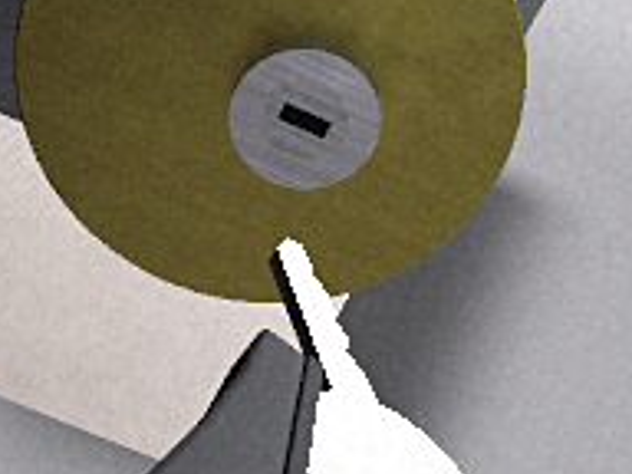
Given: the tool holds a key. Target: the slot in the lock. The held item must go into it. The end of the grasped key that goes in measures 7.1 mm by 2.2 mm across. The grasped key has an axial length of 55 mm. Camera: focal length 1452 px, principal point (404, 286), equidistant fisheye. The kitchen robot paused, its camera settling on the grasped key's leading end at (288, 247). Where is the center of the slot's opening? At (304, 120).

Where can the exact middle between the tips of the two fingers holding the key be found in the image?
(404, 460)
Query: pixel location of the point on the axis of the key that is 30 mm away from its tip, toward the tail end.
(356, 416)
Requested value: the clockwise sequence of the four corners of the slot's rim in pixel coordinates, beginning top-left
(285, 101), (332, 123), (323, 139), (277, 118)
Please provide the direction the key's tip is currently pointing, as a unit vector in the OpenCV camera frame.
[-0.31, -0.66, 0.68]
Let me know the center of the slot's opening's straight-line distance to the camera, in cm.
21.7 cm
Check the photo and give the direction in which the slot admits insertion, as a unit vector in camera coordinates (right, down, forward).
[-0.03, -0.50, 0.87]
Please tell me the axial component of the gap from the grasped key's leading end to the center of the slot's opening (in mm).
35 mm
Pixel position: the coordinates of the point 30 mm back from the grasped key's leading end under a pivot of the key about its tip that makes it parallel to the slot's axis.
(278, 376)
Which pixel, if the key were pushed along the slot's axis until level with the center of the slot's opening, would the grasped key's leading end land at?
(297, 136)
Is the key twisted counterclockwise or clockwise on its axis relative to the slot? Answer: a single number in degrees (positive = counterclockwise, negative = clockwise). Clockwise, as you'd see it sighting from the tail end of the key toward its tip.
-11
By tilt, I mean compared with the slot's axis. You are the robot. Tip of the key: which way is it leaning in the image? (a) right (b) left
b
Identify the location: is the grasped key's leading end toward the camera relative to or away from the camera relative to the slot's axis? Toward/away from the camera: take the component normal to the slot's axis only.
Away
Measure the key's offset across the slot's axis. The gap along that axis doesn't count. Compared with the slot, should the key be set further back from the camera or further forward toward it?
Further forward
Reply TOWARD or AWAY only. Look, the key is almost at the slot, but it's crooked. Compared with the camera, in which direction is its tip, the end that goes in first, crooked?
TOWARD
